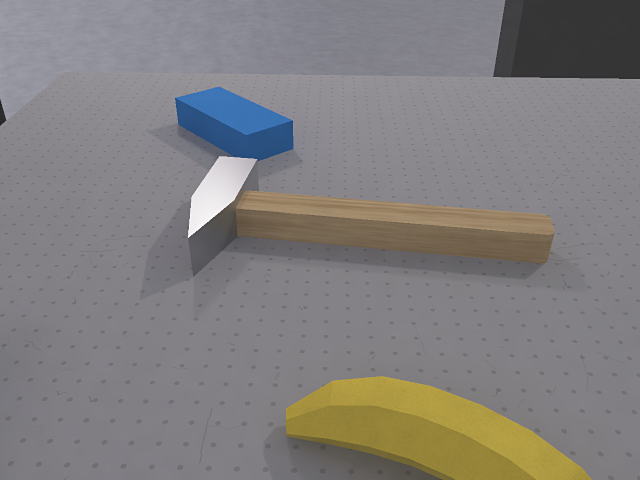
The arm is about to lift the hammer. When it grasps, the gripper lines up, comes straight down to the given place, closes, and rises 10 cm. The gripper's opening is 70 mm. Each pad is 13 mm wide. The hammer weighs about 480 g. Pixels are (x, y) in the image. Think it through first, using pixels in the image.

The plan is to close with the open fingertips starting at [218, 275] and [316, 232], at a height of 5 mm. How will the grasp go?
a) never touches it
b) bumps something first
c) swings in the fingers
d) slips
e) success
Way in: a finger hits the hammer at [318, 204].
Answer: b
